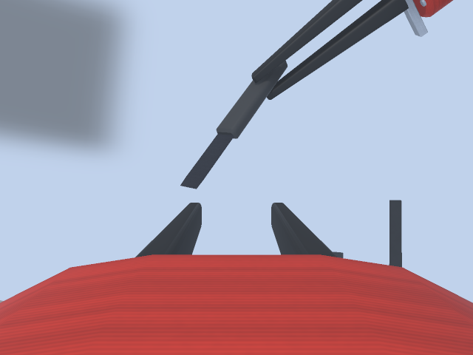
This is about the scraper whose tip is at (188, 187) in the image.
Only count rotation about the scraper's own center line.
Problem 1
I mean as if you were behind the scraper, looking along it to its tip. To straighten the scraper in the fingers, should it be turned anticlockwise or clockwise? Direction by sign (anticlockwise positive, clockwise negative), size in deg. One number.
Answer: -17
